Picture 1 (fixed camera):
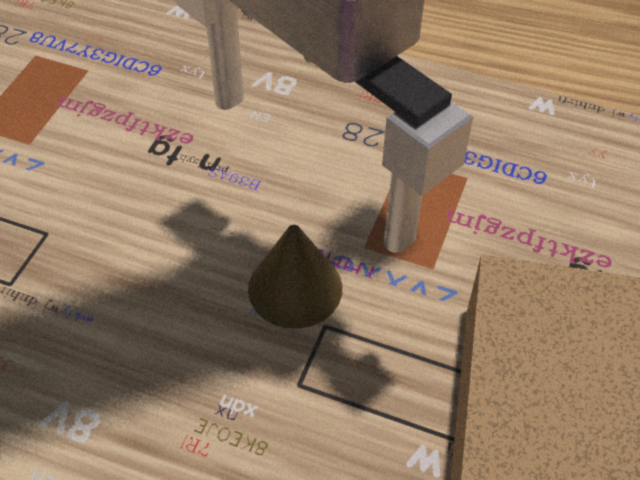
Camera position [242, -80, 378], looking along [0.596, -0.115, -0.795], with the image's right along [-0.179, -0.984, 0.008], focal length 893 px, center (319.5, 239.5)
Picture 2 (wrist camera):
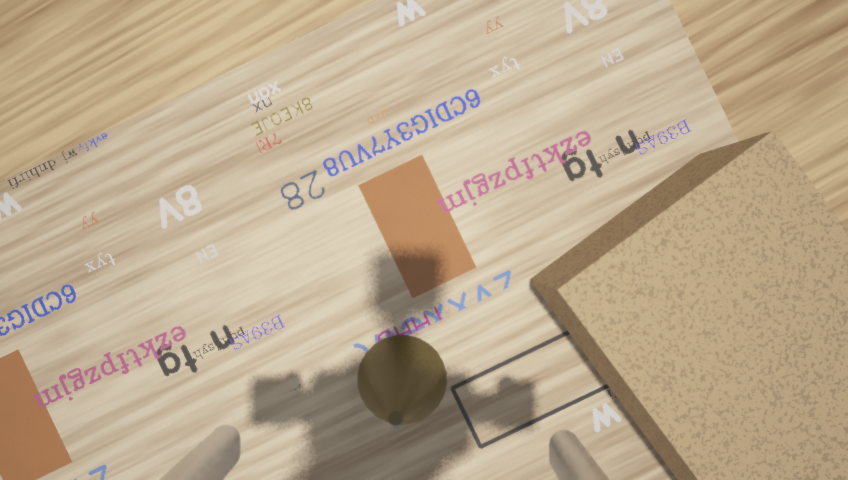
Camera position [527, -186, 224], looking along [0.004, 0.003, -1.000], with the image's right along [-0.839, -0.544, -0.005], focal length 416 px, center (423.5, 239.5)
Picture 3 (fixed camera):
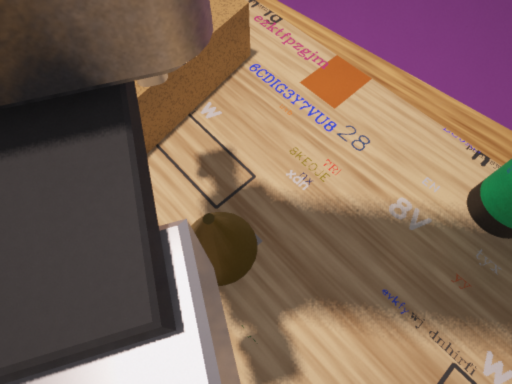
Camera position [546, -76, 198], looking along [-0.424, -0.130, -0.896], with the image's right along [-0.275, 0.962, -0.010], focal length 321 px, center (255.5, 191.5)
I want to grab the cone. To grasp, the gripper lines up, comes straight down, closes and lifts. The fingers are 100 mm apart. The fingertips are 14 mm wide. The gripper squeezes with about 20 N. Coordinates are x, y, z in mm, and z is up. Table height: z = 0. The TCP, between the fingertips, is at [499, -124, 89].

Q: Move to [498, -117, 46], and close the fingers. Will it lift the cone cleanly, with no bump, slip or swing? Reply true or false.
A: true

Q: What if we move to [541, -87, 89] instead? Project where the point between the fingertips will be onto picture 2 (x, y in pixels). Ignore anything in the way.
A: [223, 473]

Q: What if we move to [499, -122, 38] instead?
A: [401, 394]

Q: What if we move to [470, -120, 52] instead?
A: [454, 450]
